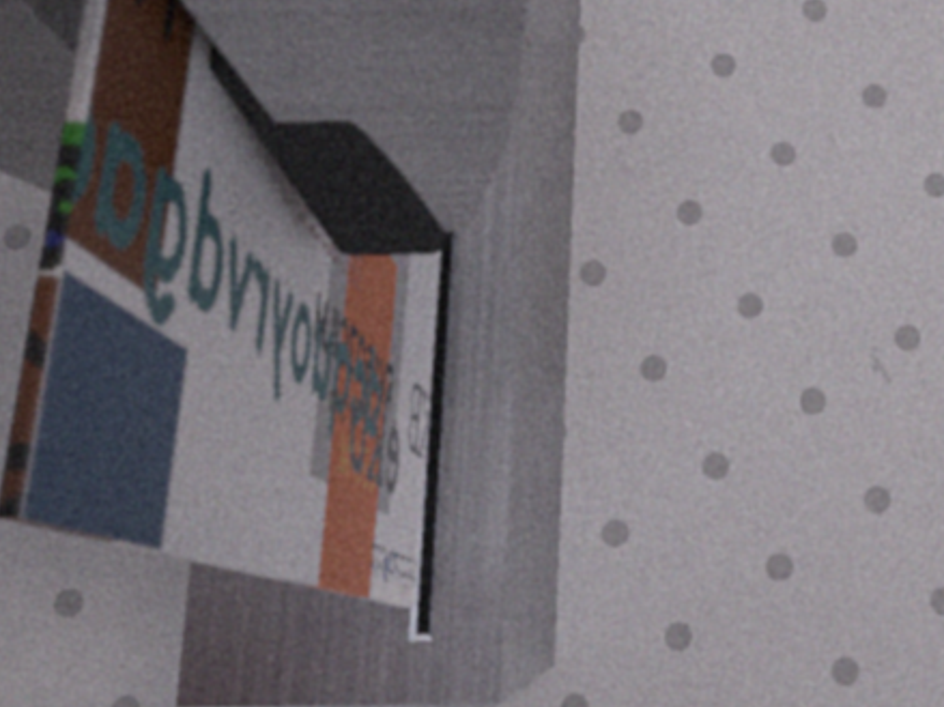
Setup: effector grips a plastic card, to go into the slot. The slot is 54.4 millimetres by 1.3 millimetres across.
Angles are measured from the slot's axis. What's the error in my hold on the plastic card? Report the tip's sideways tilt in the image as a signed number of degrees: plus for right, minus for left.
-3°

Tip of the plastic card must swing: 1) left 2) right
2

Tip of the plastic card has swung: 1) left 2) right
1

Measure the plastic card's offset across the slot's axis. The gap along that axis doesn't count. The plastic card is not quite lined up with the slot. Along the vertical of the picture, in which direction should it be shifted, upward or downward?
Downward

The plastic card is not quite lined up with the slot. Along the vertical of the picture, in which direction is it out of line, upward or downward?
Upward

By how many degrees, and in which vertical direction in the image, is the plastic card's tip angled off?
6° down
